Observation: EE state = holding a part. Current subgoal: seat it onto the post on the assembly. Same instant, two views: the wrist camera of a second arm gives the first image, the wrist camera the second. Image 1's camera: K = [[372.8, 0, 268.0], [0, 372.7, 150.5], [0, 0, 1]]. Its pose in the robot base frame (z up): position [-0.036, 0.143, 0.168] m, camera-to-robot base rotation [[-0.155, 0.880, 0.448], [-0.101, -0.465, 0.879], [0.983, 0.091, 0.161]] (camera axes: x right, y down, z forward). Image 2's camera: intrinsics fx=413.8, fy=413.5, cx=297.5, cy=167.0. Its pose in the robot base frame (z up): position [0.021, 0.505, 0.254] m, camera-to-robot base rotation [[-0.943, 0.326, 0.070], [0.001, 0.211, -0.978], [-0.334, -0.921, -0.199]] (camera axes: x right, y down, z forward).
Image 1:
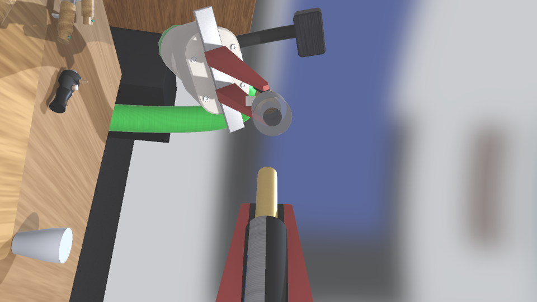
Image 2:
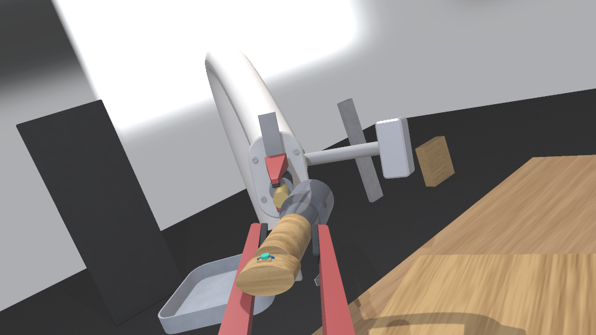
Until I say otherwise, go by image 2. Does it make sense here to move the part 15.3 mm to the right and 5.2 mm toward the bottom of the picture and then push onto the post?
No. That move goes the wrong way. Tilt the part's back end 14° to the right and 7° toward the top of the picture, pivoting on its leading end. Move the part 15.3 mm to the left and 5.2 mm toward the bottom of the picture. Then slide it straight on.
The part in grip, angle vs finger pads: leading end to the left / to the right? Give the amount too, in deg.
right, 13°
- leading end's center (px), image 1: x=272, y=117
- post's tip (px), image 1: x=267, y=174
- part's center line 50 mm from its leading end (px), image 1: x=266, y=102
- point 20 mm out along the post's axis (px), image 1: x=267, y=152
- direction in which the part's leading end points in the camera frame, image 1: [0.07, 0.28, -0.96]
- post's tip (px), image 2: x=281, y=200
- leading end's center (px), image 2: x=312, y=199
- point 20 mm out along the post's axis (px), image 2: x=280, y=207
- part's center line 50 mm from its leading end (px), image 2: x=289, y=239
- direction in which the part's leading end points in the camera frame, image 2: [0.21, -0.21, 0.95]
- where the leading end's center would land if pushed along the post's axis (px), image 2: x=309, y=190
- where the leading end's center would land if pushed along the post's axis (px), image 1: x=272, y=145
